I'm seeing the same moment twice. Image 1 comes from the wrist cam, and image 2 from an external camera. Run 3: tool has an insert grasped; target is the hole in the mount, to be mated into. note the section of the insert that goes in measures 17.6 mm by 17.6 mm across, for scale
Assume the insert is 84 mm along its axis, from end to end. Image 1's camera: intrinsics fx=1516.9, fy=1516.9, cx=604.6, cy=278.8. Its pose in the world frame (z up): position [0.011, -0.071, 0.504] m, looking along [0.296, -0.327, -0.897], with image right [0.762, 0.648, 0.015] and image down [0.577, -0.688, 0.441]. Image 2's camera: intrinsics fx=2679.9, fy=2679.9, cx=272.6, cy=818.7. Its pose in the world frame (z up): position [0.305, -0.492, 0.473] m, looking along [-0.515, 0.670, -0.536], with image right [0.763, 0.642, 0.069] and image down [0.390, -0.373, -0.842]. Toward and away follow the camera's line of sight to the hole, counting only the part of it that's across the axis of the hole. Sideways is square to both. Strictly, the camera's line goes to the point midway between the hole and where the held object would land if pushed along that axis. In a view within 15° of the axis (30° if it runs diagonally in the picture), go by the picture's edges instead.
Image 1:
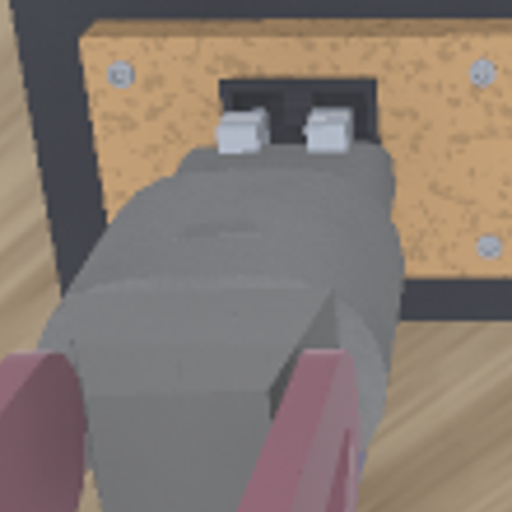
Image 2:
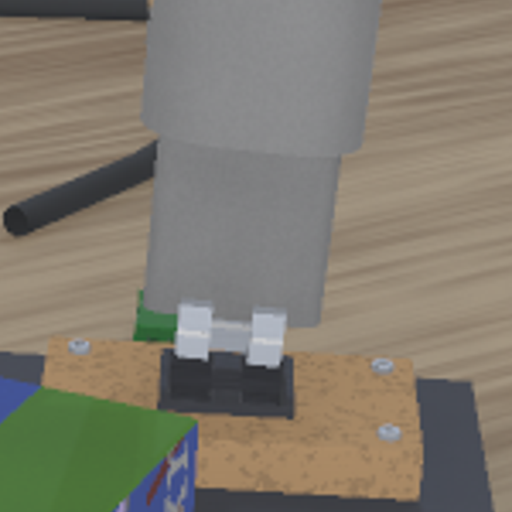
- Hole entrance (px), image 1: (303, 154)
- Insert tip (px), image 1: (294, 165)
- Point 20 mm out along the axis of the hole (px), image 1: (279, 207)
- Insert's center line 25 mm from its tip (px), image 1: (270, 229)
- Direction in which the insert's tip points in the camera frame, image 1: [-0.06, -0.40, 0.91]
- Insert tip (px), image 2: (227, 344)
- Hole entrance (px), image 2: (227, 378)
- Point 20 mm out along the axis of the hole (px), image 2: (234, 266)
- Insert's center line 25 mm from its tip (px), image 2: (243, 201)
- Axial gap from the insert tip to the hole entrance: 5.9 mm
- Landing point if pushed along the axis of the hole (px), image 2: (225, 376)
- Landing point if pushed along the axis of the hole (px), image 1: (301, 151)
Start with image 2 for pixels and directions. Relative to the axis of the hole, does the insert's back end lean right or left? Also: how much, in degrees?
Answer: Right, 2.6°
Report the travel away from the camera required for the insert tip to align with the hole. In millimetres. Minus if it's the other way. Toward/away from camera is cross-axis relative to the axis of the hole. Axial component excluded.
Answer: -0.6
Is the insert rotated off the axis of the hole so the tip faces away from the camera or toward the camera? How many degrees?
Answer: Toward, 2.4°
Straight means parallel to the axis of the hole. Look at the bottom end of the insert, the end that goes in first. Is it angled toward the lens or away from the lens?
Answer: toward
